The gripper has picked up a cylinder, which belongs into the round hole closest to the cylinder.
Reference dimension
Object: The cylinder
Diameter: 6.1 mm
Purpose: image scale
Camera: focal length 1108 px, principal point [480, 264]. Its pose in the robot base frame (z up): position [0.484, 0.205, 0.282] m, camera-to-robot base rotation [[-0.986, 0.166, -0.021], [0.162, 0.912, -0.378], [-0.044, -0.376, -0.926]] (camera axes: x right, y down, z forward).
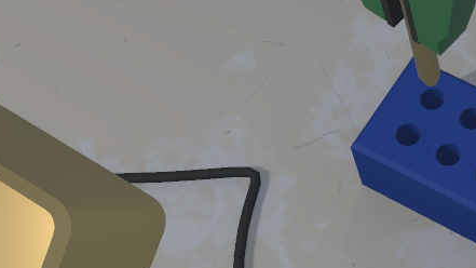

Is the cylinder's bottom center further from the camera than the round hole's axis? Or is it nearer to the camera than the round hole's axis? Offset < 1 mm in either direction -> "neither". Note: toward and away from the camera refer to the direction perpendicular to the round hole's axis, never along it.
neither
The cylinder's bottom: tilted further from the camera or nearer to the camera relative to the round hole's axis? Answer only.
nearer
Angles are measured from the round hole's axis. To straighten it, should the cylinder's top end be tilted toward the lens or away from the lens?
Toward the lens, 4 degrees.
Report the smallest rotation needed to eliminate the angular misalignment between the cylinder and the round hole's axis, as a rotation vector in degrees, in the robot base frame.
[-4, -2, 0]
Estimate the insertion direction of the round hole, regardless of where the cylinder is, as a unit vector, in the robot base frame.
[0.00, 0.00, -1.00]
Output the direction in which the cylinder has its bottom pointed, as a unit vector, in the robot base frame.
[-0.04, 0.07, -1.00]
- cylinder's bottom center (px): [431, 80]
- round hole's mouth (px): [432, 99]
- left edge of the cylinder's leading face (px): [424, 81]
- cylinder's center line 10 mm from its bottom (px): [426, 58]
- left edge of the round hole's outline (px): [419, 101]
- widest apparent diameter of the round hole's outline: 25 px
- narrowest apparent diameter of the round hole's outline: 21 px
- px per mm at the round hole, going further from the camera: 3.1
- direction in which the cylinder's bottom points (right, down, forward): [0.09, 0.43, 0.90]
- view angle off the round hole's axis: 31 degrees
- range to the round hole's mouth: 31.1 cm
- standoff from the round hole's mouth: 10 mm
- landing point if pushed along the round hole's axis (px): [434, 99]
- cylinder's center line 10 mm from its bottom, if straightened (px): [427, 60]
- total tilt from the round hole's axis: 4 degrees
